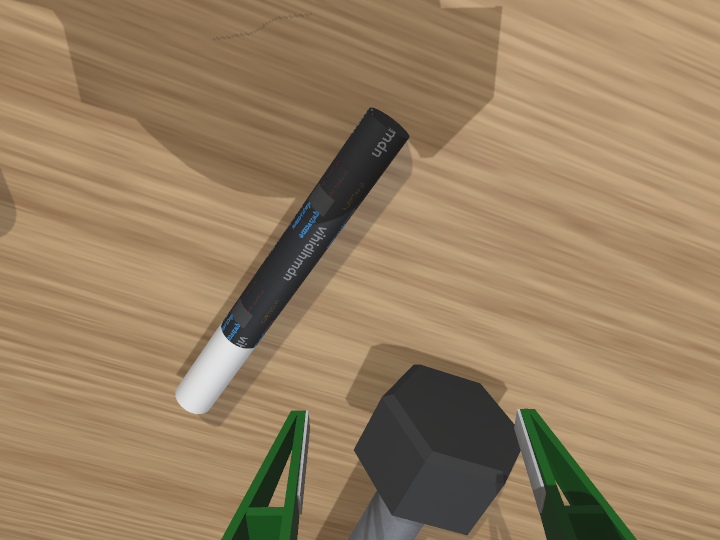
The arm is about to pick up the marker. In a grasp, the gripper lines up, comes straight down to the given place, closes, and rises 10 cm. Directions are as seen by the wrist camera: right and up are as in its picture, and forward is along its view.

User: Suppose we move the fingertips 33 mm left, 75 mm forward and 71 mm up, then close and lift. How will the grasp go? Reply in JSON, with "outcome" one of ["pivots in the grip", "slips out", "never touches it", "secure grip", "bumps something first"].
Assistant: {"outcome": "bumps something first"}

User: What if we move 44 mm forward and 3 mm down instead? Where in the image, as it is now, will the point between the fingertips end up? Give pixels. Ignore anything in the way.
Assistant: [400, 394]

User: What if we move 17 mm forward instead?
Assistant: [406, 402]

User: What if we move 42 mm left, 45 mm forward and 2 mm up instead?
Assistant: [254, 375]

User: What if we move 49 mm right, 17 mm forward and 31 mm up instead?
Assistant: [610, 274]

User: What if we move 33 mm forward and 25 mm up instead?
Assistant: [401, 296]

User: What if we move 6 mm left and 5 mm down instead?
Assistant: [386, 440]

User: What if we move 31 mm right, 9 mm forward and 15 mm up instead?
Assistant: [543, 345]
